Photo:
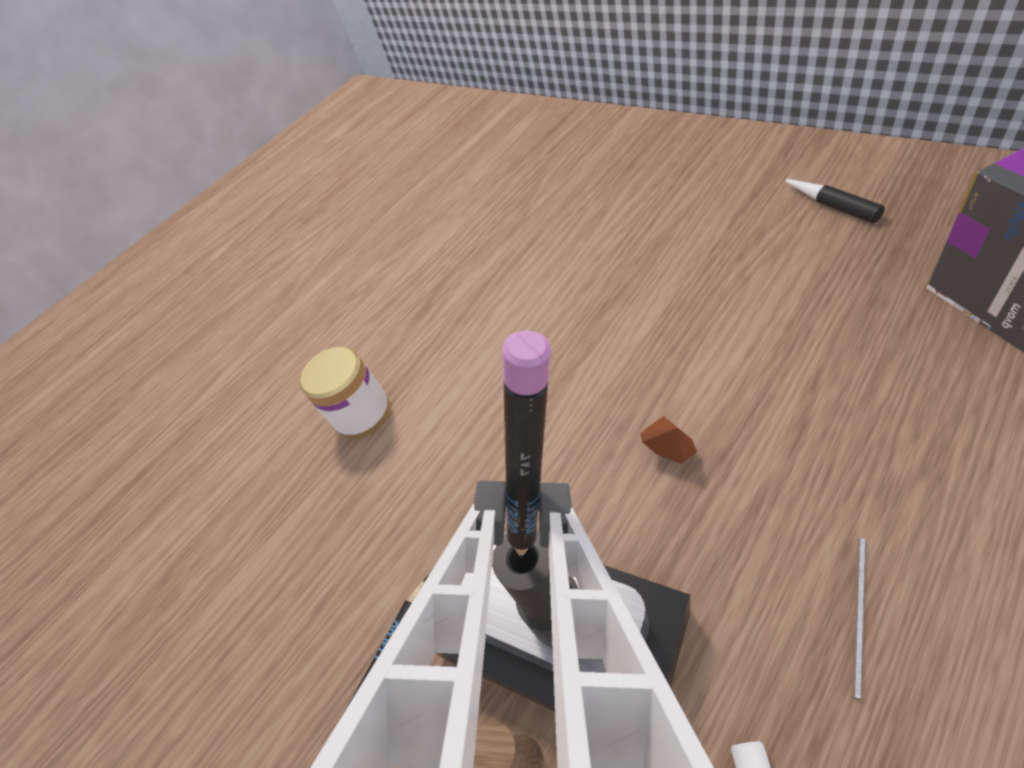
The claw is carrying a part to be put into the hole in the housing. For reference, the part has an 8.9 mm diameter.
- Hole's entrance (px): [522, 557]
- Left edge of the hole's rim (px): [508, 559]
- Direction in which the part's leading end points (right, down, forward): [0.00, 0.61, 0.79]
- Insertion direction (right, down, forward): [0.24, 0.60, 0.77]
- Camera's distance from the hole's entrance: 19.6 cm
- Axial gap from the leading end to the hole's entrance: 1.6 mm
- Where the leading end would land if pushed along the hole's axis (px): [522, 557]
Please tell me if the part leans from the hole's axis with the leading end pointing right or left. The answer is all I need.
Left
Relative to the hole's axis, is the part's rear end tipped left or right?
Right
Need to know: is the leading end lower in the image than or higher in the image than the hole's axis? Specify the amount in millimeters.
0.0 mm
